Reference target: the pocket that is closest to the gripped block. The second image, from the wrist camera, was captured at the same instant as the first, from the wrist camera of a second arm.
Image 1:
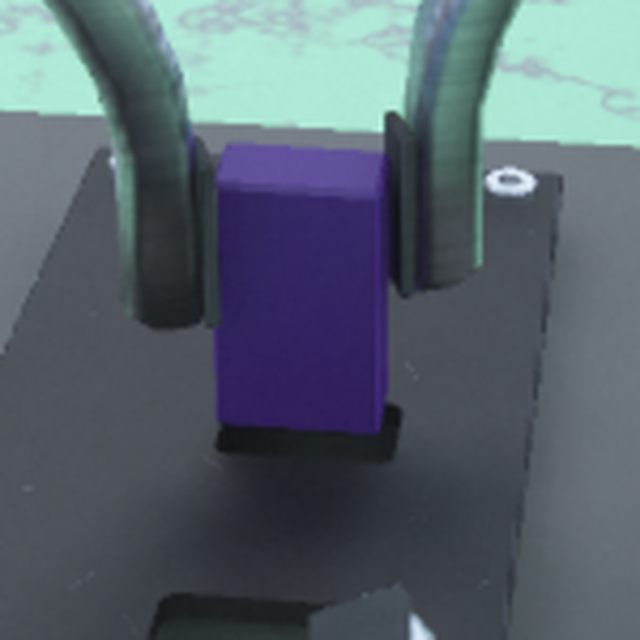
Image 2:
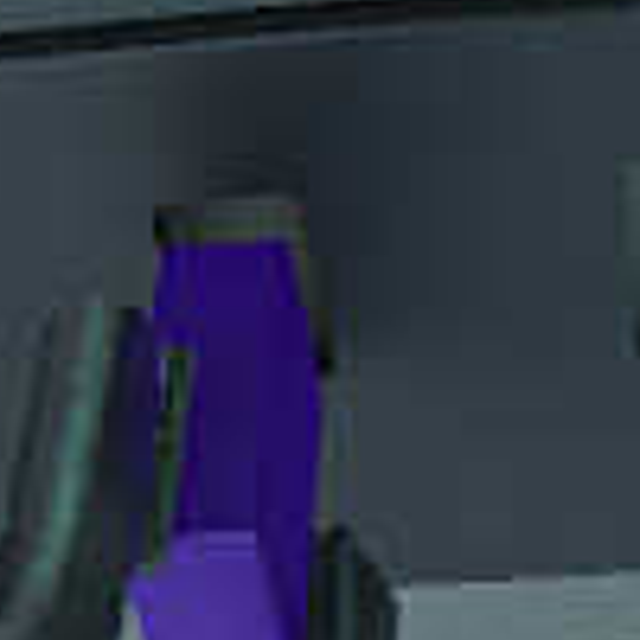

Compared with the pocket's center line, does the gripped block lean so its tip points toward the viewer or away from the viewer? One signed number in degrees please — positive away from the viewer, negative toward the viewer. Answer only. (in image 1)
0

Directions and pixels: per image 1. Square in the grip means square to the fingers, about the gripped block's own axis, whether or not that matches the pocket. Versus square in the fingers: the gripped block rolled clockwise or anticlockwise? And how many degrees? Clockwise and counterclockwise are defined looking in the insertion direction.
Clockwise, 23°
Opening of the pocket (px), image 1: (309,428)
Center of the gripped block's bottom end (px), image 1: (302,408)
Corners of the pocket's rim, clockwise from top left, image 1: (230,392), (405,404), (392,465), (211,452)
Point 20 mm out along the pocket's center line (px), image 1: (307,242)
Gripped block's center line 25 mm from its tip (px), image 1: (301,171)
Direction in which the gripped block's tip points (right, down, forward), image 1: [-0.01, 0.91, 0.42]
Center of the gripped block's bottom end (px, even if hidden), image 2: (246,324)
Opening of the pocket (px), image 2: (245,294)
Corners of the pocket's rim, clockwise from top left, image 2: (146,205), (297,192), (338,377), (198,387)
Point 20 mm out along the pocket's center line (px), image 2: (216,519)
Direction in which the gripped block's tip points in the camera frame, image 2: [0.00, -0.66, 0.75]
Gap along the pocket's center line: 0.2 cm
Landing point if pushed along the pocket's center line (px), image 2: (249,300)
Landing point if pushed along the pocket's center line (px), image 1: (303,428)
